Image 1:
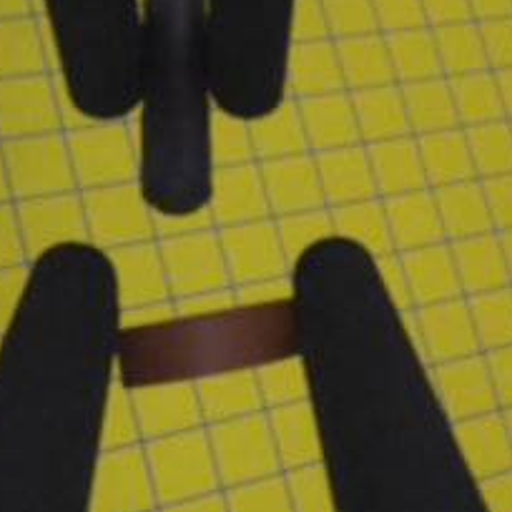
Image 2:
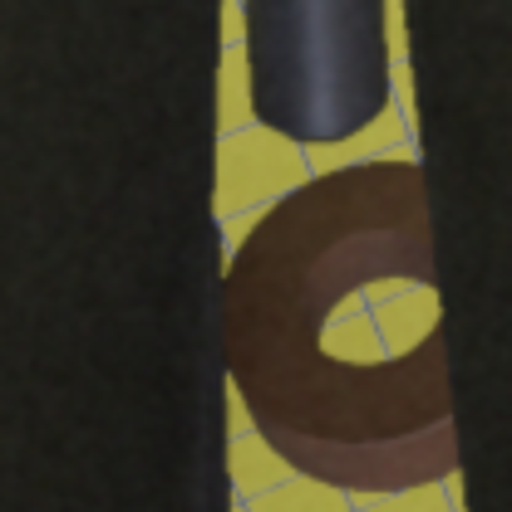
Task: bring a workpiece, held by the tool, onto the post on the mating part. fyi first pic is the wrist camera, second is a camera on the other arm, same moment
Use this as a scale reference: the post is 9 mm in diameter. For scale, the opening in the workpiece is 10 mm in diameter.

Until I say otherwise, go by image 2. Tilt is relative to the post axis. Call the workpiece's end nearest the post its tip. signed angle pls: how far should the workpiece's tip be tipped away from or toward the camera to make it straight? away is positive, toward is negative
+22.8°
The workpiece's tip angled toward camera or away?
toward
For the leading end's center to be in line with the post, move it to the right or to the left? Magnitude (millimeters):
2.8 mm left
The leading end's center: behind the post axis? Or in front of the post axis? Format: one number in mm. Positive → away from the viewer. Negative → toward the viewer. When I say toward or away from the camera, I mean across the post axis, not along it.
0.5
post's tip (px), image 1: (177, 205)
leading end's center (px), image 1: (202, 313)
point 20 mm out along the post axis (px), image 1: (178, 356)
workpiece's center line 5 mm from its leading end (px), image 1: (209, 354)
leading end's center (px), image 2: (372, 294)
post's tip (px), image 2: (321, 120)
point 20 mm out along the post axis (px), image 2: (335, 368)
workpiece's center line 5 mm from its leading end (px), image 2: (384, 330)
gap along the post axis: 14.4 mm
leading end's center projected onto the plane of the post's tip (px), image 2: (363, 113)
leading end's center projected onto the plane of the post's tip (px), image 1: (199, 206)
